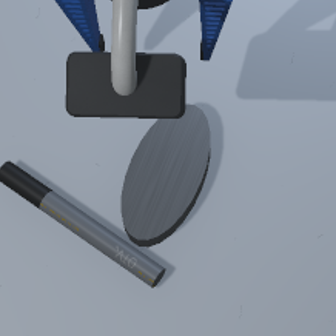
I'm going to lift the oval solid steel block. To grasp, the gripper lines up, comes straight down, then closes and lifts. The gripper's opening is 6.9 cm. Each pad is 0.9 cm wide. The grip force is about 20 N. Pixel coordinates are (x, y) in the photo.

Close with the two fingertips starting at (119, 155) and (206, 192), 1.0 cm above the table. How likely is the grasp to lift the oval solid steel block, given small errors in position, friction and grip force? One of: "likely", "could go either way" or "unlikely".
likely
